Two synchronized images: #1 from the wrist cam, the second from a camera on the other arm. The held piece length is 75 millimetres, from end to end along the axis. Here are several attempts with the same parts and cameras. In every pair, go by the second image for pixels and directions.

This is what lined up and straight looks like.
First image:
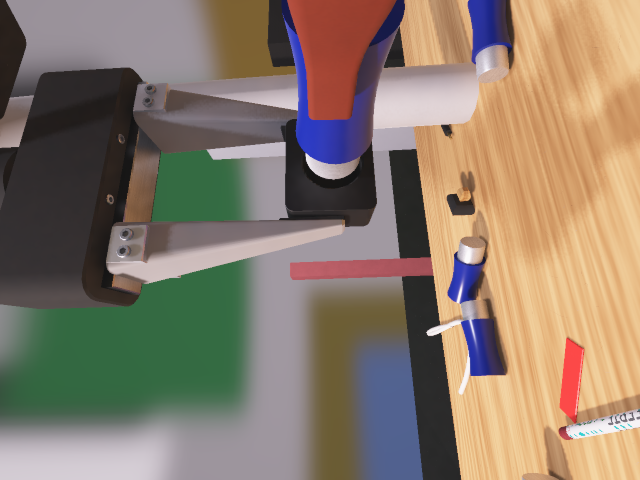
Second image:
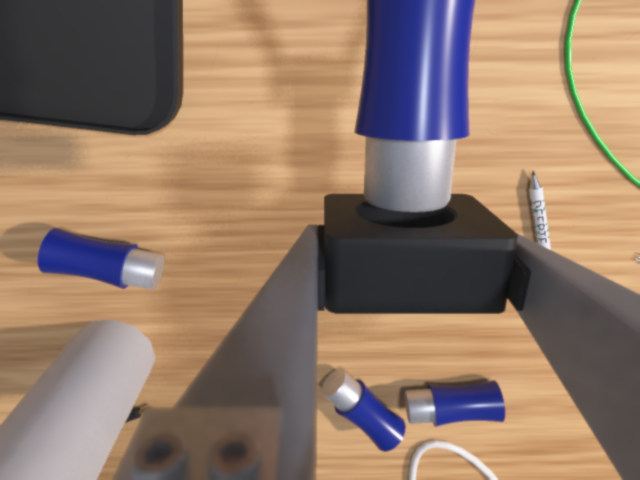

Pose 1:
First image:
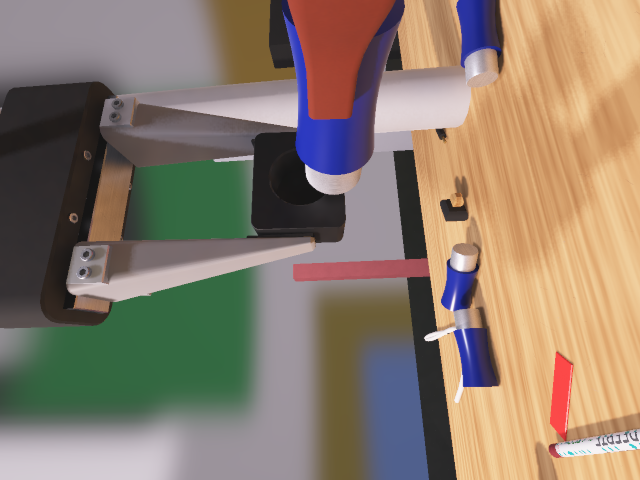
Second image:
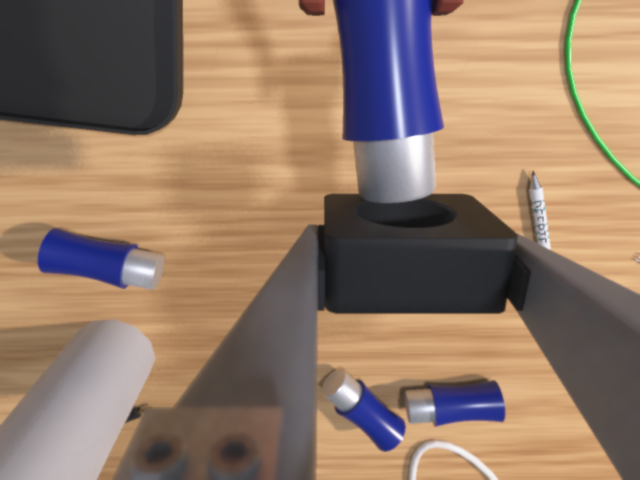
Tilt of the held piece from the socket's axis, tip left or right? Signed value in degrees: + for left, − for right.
-7.6
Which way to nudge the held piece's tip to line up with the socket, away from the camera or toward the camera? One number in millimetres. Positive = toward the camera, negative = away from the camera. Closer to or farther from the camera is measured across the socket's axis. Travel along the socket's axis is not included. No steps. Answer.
15.1
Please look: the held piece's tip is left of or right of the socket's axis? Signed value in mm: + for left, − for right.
3.1
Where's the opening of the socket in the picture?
(405, 210)
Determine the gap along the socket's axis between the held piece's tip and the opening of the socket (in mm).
1.8 mm

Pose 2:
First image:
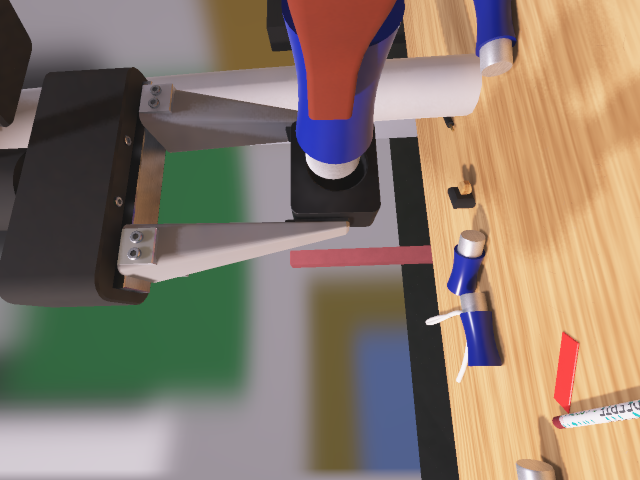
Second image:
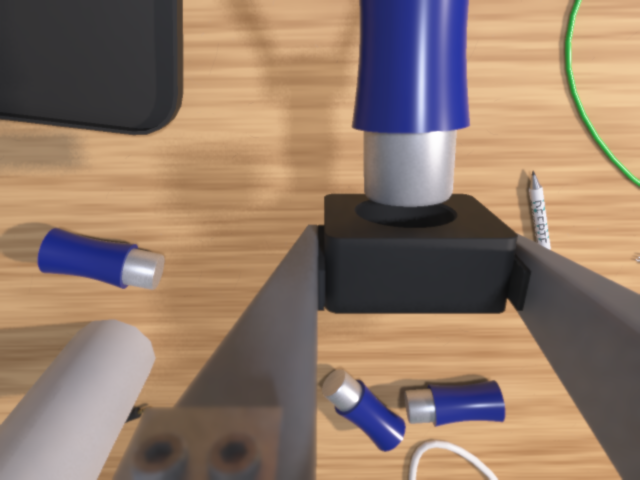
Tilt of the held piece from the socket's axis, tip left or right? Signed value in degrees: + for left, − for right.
-2.2
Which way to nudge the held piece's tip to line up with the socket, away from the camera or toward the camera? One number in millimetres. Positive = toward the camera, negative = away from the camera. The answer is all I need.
-2.4
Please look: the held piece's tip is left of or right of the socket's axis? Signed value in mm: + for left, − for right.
-0.3
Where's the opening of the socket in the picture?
(405, 210)
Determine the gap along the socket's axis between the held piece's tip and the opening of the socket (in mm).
6.1 mm

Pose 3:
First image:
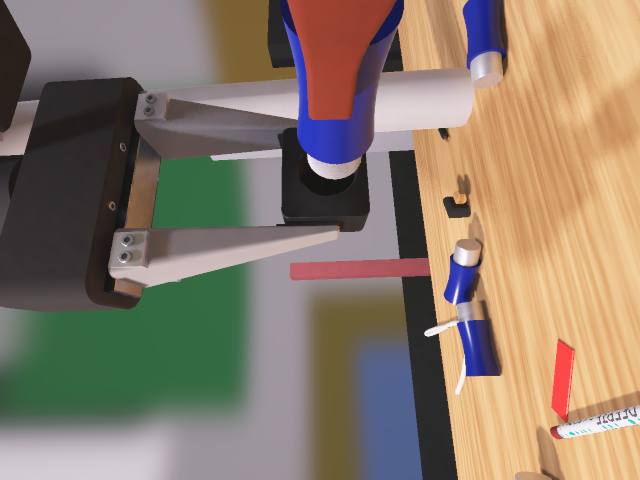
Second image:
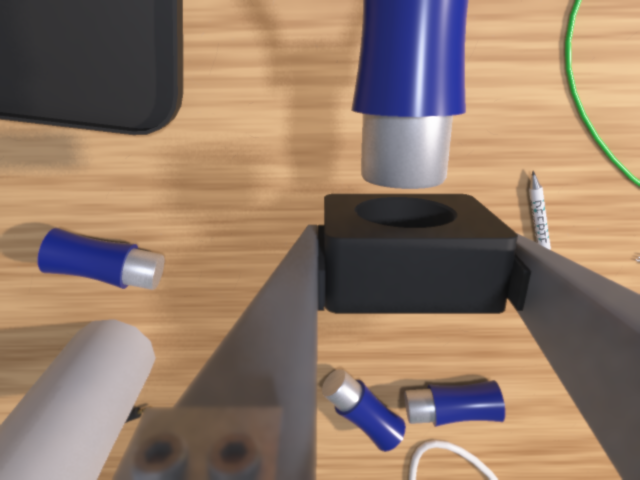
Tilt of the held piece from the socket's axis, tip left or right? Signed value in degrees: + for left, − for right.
0.1
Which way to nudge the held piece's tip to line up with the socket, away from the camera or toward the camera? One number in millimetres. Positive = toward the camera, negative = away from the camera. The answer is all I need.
3.0
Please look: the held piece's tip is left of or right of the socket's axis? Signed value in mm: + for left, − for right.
1.4
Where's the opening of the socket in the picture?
(405, 210)
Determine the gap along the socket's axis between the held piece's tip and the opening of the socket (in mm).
9.7 mm
